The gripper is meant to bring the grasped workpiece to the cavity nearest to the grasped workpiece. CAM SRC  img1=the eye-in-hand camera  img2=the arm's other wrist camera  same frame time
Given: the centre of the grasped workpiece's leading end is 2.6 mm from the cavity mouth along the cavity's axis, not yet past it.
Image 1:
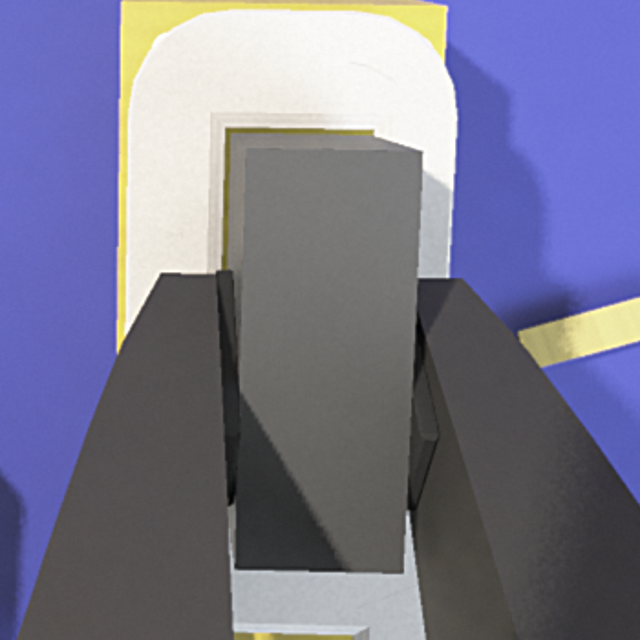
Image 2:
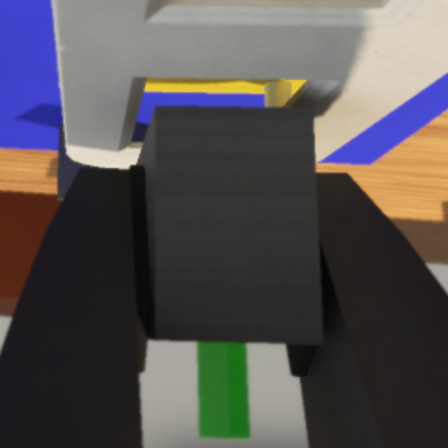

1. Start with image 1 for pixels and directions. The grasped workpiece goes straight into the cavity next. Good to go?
Yes. It's lined up and straight, so guide it straight in.
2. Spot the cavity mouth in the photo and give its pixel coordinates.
[294, 306]
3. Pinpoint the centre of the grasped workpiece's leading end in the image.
[296, 309]
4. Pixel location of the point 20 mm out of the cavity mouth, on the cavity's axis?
[314, 343]
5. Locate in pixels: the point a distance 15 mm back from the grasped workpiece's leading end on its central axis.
[311, 337]
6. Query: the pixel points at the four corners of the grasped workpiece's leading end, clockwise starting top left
[230, 133], [374, 135], [359, 479], [222, 476]
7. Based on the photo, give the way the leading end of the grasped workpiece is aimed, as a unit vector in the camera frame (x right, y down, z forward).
[0.02, -0.12, 0.99]
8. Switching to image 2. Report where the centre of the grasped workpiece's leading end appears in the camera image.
[208, 144]
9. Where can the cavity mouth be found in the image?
[207, 126]
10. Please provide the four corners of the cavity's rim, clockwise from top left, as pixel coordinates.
[148, 81], [319, 84], [248, 157], [129, 155]
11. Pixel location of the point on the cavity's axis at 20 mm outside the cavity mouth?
[209, 266]
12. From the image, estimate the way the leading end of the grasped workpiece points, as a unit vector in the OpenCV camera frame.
[0.02, -0.97, 0.23]
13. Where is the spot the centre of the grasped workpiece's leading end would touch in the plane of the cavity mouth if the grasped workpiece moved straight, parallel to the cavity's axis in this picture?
[208, 126]
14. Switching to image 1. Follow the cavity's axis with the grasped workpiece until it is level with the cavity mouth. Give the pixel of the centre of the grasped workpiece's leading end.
[294, 305]
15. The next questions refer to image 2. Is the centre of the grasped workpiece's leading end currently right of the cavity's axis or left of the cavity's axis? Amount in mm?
0.1 mm right
